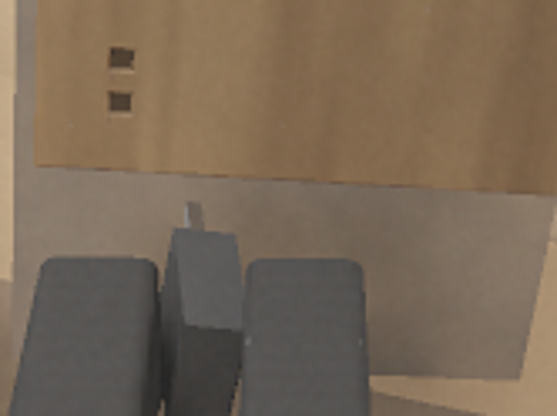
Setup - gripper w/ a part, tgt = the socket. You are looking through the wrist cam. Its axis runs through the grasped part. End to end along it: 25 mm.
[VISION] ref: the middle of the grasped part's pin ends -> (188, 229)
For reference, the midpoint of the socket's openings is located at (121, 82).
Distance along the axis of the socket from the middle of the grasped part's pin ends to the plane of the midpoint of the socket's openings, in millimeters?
11.7 mm

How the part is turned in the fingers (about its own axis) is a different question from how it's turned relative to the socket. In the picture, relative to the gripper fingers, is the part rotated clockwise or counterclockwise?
It's rotated clockwise.

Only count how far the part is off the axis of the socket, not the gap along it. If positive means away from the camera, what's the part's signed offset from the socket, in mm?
+10.4 mm

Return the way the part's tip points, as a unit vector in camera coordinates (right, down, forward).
[-0.14, -0.57, 0.81]

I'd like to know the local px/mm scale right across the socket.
9.7

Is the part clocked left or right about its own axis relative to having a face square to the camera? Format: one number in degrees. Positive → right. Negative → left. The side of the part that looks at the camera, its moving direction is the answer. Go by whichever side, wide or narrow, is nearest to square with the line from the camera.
16

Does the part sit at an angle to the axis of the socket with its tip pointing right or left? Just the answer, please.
Left

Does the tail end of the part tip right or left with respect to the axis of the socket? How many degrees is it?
Right, 4 degrees

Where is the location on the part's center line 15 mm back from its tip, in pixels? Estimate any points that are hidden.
(199, 314)

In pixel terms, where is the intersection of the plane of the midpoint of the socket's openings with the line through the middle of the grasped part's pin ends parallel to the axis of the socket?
(187, 171)

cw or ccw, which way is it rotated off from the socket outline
cw

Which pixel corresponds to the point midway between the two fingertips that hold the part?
(203, 324)
